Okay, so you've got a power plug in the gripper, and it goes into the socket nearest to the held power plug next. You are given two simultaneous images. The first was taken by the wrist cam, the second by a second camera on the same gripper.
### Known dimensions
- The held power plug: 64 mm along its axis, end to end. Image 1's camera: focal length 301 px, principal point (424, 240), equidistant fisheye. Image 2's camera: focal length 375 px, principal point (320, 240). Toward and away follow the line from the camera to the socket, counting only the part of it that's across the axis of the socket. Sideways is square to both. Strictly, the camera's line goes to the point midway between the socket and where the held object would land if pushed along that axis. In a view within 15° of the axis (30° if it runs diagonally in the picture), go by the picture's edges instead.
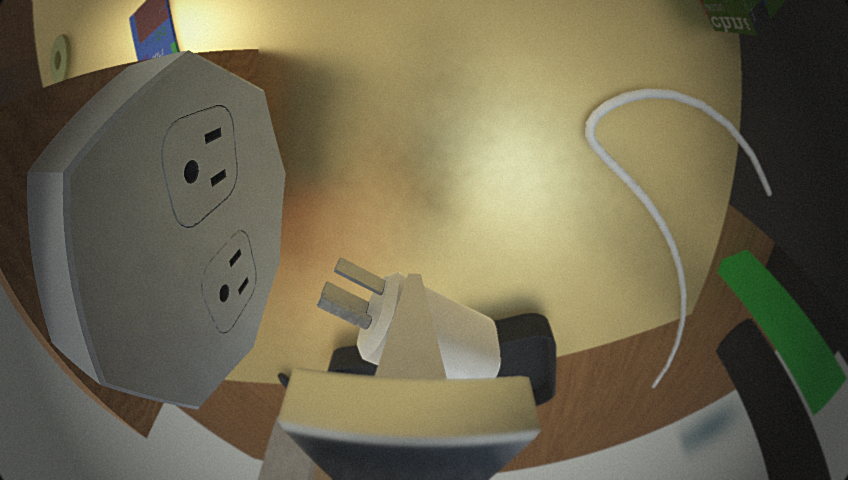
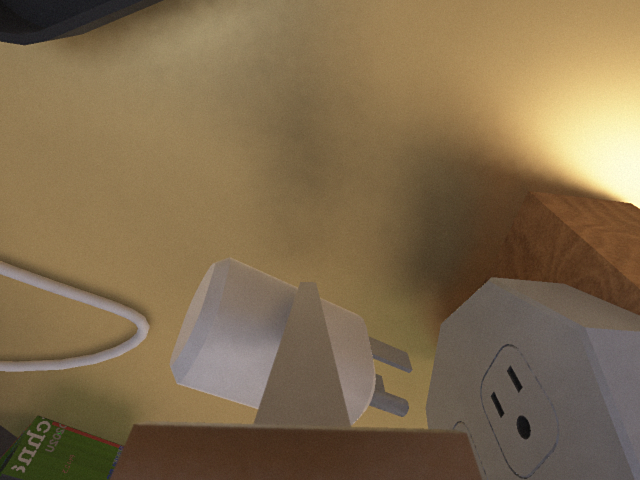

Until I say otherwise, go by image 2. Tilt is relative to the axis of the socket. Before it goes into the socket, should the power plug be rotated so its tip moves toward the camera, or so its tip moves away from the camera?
It should be rotated so its tip moves toward the camera.
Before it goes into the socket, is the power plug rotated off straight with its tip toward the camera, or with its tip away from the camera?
It's rotated with its tip away from the camera.
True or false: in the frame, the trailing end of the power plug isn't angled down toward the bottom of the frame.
True
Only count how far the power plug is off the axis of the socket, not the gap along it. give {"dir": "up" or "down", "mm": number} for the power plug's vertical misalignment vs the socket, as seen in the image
{"dir": "up", "mm": 3.2}
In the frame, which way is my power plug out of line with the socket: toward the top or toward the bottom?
top
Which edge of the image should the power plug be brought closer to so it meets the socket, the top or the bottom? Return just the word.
bottom
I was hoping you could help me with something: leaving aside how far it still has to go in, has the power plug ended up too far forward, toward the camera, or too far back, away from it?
back
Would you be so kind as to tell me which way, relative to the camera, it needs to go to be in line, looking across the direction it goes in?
Toward the camera
